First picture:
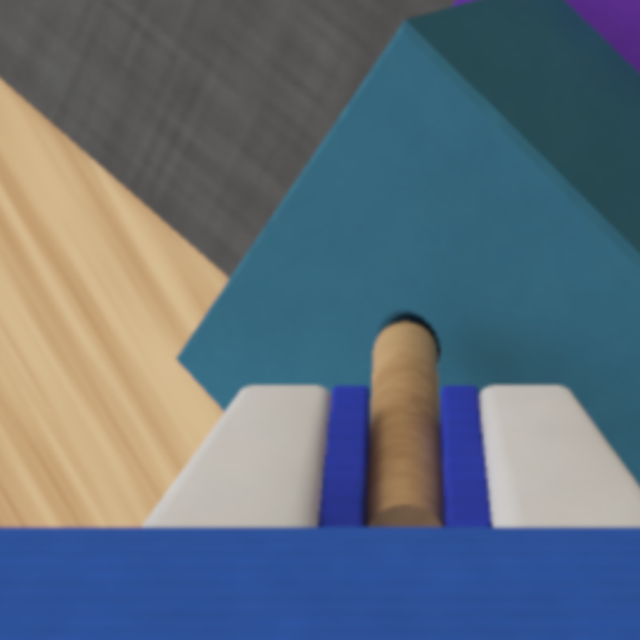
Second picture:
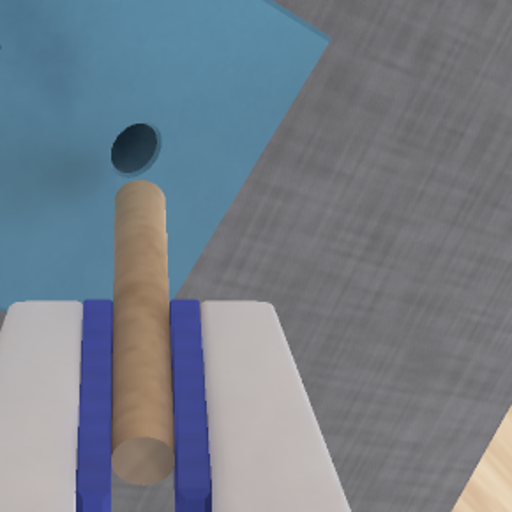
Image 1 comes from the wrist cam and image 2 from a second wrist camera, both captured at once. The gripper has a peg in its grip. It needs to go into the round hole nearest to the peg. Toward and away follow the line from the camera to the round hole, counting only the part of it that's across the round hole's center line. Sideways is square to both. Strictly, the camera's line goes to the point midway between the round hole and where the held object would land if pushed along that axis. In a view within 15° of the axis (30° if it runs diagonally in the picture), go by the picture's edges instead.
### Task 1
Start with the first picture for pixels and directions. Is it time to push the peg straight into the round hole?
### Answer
Not yet. Swing the peg's tail end 16 deg up in the image and 29 deg farther from the camera, pivoting on its leading end. Move the peg 3 mm farther from the camera. Then slide it straight in.
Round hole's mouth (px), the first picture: x=409, y=347
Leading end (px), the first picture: x=405, y=352
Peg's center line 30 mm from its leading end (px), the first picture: x=405, y=520
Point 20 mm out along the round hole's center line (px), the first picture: x=244, y=432
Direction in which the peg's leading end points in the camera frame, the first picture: [0.00, -0.31, 0.95]
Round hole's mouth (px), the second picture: x=136, y=149
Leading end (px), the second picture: x=139, y=201
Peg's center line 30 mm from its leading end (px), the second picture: x=142, y=431
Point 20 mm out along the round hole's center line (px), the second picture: x=271, y=252
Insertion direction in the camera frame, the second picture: [-0.54, -0.44, 0.72]
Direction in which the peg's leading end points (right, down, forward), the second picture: [0.00, -0.54, 0.84]
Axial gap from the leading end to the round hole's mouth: 5 mm
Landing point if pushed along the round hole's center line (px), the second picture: x=107, y=175
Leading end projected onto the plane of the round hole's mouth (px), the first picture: x=445, y=331
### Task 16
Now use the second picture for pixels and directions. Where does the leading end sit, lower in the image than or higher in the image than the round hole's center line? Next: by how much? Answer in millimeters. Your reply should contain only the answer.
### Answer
Lower, 3 mm
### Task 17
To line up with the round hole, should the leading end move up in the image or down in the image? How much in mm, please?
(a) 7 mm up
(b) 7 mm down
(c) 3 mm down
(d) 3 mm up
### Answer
d
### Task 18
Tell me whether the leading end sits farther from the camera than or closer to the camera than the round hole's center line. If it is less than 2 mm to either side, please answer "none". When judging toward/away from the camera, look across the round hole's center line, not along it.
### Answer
none
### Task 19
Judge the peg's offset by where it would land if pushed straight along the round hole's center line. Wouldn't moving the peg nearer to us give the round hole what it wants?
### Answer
No
